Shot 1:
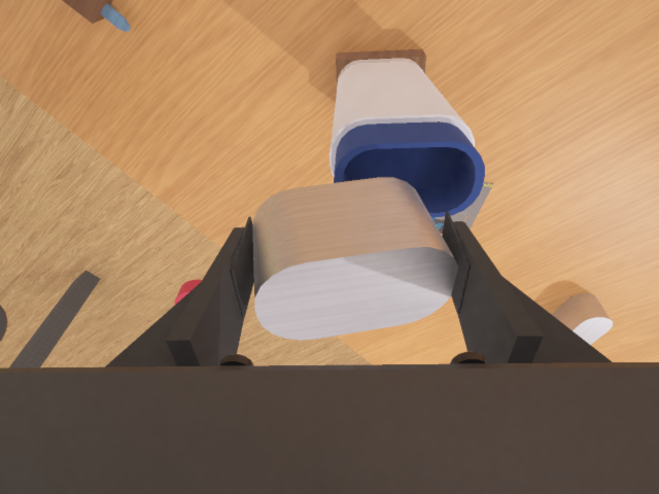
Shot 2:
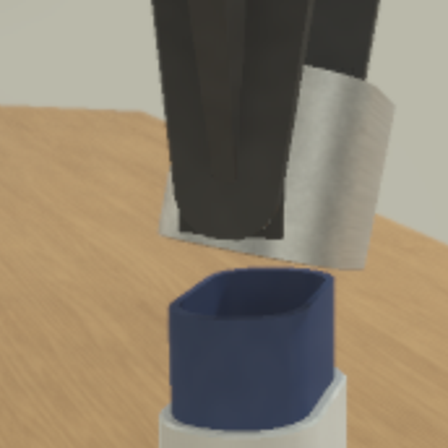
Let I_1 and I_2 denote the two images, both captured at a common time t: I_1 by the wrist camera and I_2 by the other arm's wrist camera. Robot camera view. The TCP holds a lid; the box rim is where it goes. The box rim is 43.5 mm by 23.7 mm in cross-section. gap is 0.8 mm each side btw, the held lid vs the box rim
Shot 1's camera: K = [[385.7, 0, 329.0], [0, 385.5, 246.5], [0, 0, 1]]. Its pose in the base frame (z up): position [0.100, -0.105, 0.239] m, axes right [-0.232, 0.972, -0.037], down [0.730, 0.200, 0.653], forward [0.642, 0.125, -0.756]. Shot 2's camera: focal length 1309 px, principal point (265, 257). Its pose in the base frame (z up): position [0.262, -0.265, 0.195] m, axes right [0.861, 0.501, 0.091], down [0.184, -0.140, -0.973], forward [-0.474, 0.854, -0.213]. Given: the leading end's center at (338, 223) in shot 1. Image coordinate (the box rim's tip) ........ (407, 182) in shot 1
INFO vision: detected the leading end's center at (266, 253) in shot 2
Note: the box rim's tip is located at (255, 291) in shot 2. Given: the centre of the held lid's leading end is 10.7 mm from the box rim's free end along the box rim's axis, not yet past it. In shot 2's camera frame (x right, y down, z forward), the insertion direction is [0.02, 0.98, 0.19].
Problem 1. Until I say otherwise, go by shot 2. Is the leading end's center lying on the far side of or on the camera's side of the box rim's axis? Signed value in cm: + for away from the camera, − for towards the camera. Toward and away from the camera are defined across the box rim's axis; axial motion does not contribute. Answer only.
-2.15
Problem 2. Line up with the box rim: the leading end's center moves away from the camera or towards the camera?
away
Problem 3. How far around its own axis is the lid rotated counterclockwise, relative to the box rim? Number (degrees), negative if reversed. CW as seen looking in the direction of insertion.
0
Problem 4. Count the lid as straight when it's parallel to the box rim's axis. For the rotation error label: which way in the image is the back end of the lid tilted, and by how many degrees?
Right, 12°
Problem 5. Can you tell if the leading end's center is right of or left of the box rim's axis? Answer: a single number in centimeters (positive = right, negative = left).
0.19
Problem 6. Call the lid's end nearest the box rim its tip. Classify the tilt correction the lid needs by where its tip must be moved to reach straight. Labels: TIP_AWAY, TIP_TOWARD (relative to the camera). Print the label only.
TIP_AWAY
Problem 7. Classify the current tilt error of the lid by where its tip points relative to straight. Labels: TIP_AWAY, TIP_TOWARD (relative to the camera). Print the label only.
TIP_TOWARD
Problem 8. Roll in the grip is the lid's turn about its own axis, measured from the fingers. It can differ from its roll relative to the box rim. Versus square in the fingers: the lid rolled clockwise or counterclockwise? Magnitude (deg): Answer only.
clockwise, 1°
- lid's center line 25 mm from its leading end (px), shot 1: (357, 290)
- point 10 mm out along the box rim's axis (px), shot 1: (412, 198)
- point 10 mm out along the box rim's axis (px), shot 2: (254, 234)
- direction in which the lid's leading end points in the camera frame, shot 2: [-0.19, 0.98, 0.03]
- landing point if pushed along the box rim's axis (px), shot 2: (267, 320)
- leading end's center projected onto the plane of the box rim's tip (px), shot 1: (339, 205)
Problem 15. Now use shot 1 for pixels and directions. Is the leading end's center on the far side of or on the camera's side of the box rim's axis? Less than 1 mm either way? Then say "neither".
far side
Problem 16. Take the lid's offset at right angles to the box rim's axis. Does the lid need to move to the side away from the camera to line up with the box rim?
No
